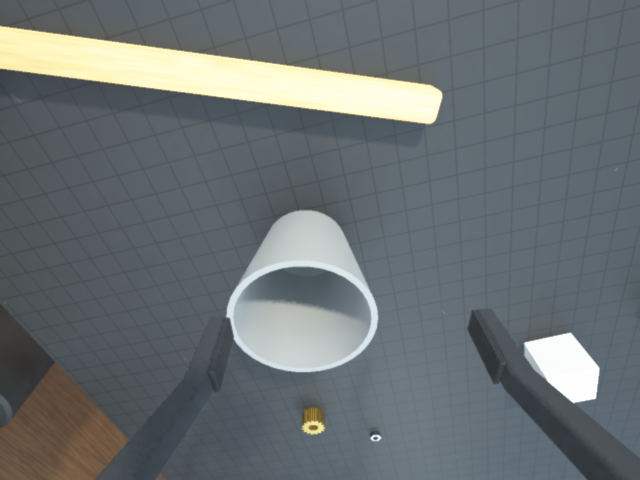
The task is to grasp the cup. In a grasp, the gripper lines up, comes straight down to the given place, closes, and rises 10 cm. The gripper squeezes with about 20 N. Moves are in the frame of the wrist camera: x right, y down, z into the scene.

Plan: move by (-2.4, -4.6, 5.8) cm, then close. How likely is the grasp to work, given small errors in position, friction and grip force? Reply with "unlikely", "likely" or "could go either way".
unlikely
